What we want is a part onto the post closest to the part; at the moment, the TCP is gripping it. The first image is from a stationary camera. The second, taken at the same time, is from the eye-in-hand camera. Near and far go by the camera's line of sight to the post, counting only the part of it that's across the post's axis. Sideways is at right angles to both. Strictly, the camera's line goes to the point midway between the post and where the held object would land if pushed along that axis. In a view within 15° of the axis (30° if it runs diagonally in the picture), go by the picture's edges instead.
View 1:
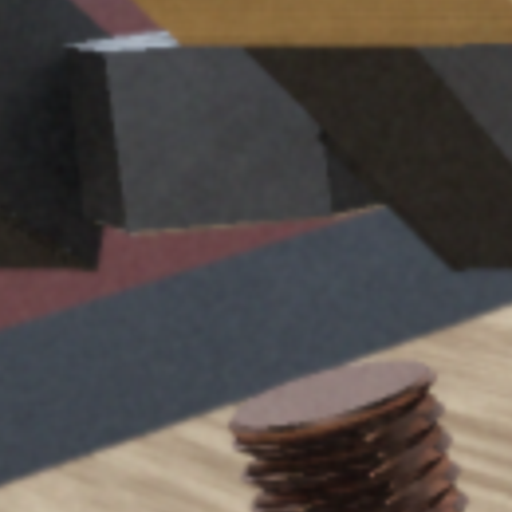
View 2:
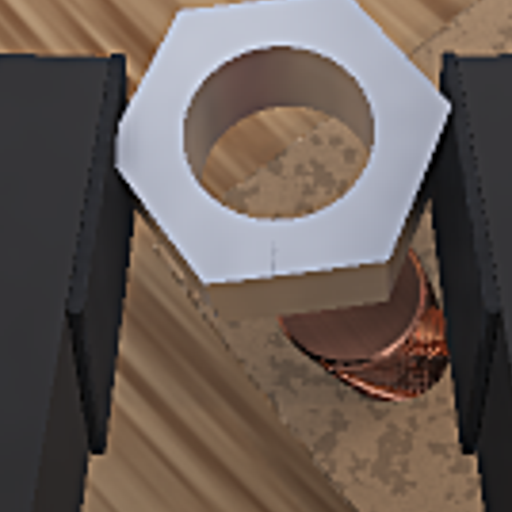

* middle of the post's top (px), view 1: (330, 392)
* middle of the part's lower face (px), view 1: (275, 203)
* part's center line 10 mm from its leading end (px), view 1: (260, 76)
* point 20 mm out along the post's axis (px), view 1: (261, 139)
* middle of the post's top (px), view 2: (348, 291)
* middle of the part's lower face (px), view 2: (287, 184)
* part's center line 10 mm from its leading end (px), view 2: (280, 146)
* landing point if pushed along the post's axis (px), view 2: (309, 215)
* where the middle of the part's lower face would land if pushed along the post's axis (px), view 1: (320, 367)
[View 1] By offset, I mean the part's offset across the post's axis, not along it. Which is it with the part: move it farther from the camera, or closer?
Move it closer to the camera, 9.1 mm.
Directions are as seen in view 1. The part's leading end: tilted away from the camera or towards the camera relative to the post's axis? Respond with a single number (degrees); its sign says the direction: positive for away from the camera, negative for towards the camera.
-3
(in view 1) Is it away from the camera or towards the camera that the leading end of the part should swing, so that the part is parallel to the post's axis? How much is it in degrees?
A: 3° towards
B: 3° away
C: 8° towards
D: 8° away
B
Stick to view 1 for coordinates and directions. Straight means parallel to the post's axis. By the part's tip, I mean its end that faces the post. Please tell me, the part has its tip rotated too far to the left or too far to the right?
Too far to the left.
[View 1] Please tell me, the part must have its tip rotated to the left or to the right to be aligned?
To the right.
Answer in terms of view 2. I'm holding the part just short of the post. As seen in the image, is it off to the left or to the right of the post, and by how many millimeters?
To the left, 3.7 mm
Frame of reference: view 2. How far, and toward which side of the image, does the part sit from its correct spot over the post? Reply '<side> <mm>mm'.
left 3.7mm
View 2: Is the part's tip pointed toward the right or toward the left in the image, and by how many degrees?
Toward the left, 6°
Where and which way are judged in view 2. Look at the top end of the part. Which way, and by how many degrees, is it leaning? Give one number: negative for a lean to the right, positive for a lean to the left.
-6°
